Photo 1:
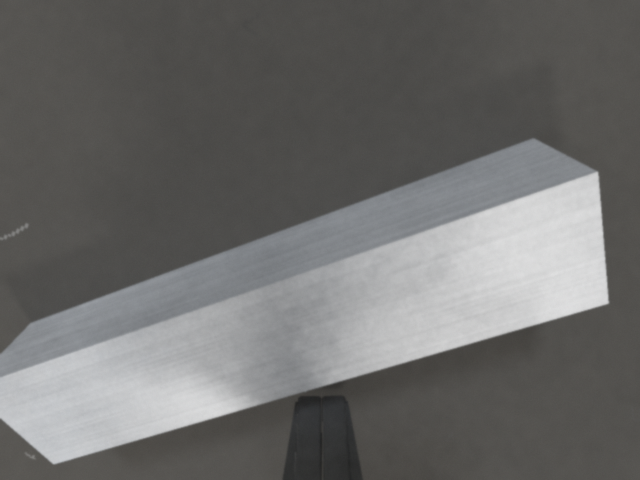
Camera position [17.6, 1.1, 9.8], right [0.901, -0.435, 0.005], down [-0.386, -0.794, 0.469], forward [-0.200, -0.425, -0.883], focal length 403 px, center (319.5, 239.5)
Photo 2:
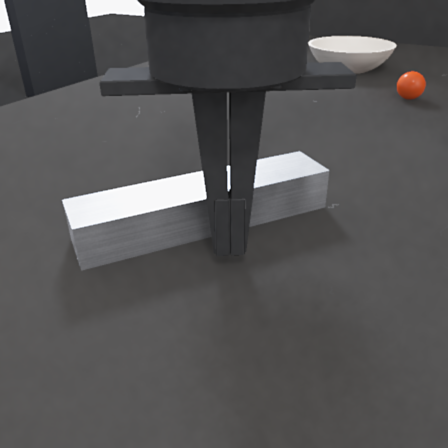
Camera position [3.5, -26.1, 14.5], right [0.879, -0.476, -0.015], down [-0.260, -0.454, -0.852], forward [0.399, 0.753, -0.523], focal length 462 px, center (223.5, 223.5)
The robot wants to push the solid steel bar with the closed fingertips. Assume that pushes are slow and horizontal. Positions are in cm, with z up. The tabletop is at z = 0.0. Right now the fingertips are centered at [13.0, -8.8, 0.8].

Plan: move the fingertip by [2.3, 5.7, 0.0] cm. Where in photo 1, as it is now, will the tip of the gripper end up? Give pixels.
[307, 239]

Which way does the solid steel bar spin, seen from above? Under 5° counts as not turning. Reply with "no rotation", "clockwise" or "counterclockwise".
counterclockwise
